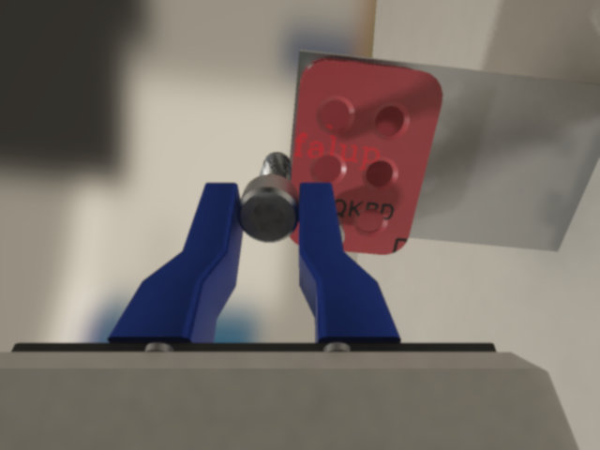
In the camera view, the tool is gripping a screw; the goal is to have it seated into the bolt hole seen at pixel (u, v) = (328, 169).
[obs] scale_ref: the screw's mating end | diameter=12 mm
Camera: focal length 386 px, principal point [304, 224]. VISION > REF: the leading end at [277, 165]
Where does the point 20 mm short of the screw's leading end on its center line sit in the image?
[274, 183]
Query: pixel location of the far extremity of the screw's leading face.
[278, 178]
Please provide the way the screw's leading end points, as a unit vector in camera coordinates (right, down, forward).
[0.00, -0.46, 0.89]
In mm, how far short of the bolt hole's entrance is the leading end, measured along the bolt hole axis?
22.2 mm
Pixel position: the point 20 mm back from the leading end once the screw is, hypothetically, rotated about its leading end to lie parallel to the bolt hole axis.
[274, 181]
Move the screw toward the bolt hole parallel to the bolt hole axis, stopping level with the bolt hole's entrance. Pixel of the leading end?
[280, 151]
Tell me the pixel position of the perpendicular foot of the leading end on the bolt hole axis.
[331, 185]
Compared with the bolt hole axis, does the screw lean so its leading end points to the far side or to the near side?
Near side
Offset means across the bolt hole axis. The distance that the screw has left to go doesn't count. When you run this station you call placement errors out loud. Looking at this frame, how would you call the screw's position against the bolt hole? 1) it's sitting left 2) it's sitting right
1
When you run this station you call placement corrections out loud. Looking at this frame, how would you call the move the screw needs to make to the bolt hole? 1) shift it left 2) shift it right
2
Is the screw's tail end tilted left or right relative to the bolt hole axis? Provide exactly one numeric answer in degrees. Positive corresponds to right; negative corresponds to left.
-0.1
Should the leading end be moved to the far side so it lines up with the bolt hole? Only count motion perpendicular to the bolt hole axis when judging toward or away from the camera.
Yes
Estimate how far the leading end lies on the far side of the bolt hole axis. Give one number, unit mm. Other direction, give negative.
-8.7
